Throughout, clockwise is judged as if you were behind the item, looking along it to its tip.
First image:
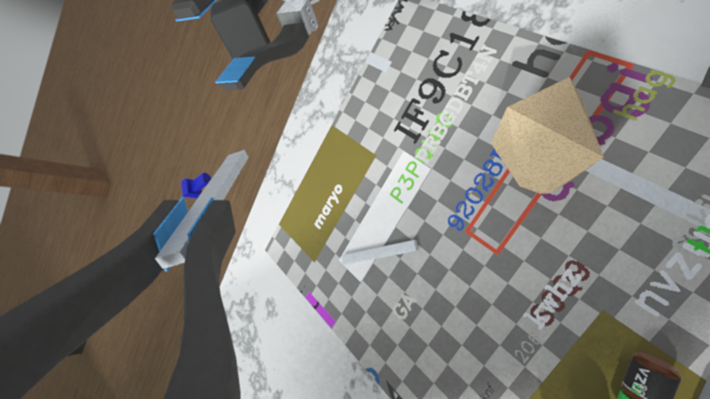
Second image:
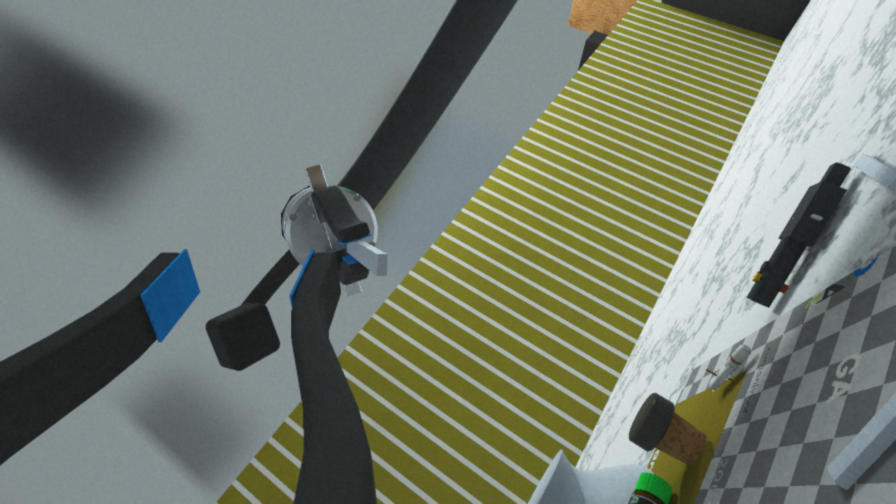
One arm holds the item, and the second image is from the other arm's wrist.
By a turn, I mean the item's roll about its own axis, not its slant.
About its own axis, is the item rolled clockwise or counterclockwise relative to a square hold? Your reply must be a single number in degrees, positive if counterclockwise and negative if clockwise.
19

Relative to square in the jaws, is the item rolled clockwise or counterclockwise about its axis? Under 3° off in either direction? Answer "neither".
counterclockwise
